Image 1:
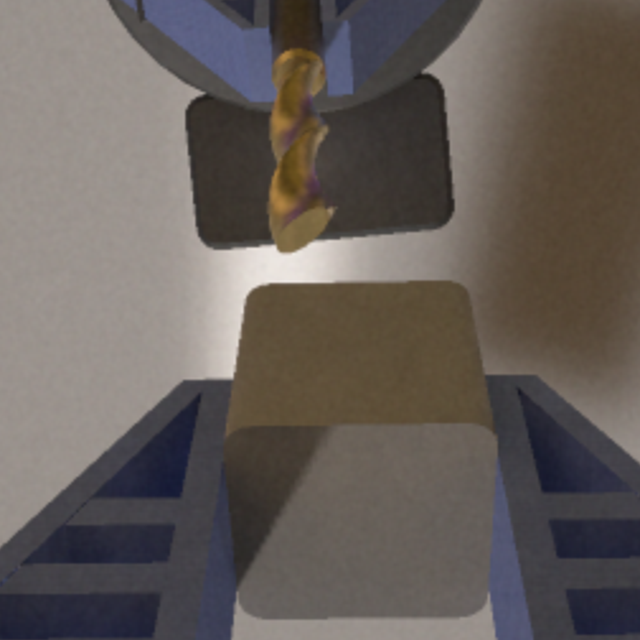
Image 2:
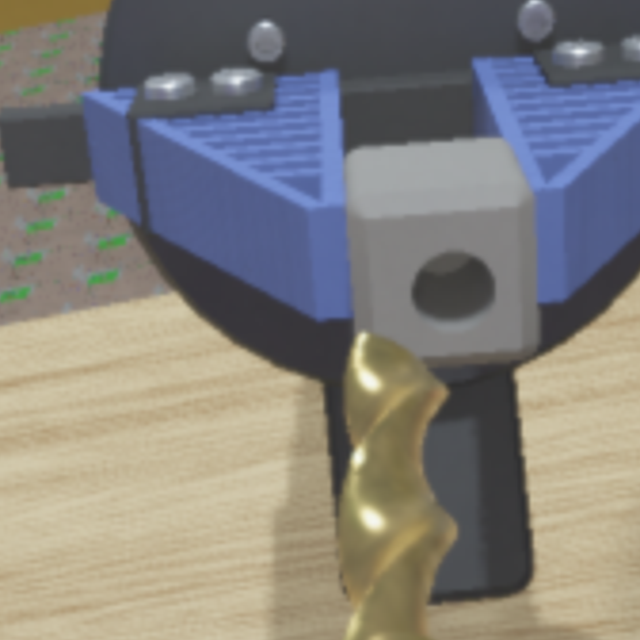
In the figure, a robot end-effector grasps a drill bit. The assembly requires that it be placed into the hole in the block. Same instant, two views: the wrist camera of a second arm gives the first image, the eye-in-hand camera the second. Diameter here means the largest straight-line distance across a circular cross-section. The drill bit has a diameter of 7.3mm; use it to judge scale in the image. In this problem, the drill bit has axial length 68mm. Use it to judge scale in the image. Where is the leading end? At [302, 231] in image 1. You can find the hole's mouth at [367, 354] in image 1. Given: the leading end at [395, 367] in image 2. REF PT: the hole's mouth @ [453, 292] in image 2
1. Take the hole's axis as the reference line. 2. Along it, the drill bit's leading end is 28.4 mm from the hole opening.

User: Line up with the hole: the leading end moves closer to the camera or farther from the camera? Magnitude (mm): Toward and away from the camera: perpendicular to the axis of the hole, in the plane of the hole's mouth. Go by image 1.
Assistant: closer, 5 mm
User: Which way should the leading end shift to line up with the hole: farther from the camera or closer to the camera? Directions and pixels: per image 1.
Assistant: closer
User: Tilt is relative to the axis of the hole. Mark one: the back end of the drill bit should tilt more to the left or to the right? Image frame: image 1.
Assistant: right
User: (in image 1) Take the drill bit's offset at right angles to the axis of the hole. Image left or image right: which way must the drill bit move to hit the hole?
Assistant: Image right
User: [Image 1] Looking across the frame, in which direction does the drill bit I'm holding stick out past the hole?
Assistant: To the left.
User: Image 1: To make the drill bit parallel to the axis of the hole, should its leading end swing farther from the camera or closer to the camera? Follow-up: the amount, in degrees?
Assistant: closer, 4 degrees
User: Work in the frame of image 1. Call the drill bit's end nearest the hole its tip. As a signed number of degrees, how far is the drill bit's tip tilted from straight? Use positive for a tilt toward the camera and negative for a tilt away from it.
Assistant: -4°
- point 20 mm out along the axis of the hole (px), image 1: [363, 231]
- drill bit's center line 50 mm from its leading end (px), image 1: [297, 38]
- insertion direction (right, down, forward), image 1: [-0.01, 0.51, -0.86]
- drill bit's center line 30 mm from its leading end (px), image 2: [398, 602]
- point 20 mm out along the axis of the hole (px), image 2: [473, 375]
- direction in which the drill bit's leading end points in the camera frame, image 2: [0.02, -0.51, 0.86]
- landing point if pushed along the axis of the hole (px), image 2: [381, 249]
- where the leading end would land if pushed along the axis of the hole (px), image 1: [290, 401]
